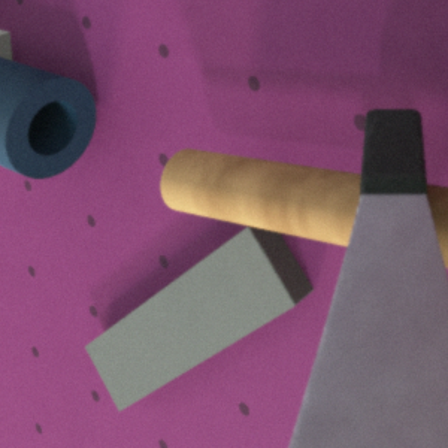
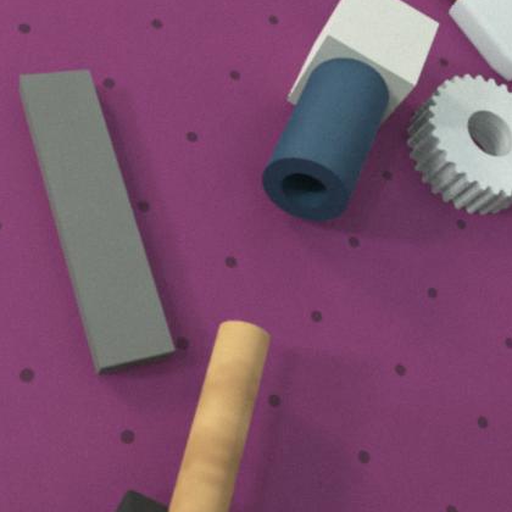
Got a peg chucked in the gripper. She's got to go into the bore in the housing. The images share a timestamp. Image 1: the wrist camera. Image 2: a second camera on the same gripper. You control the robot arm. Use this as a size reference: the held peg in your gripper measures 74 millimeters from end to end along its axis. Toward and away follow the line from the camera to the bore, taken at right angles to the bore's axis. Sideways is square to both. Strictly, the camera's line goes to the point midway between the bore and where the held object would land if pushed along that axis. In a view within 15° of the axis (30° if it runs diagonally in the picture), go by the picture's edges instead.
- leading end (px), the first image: (184, 179)
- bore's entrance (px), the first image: (53, 128)
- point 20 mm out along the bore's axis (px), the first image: (119, 152)
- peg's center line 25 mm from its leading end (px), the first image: (294, 199)
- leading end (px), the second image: (244, 333)
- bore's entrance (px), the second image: (304, 190)
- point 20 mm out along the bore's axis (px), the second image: (273, 261)
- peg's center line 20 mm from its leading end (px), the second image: (220, 427)
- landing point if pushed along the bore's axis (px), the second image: (307, 188)
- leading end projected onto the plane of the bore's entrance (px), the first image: (47, 129)
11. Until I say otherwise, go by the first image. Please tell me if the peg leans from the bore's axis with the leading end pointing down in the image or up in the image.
down
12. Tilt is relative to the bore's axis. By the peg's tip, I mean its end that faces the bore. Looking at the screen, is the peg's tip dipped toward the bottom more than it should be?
Yes
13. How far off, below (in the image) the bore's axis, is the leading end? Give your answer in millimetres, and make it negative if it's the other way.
0.5
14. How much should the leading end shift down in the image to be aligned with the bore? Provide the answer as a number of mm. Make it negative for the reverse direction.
-0.5
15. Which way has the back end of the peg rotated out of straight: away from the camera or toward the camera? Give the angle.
Toward the camera, 5°
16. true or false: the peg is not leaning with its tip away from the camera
false
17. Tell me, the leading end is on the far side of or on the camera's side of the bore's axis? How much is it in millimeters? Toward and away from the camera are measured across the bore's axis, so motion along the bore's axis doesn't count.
1.2 mm to the camera's side
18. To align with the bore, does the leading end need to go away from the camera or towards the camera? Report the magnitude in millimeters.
1.2 mm away
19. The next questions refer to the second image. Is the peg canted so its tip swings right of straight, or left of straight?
Left
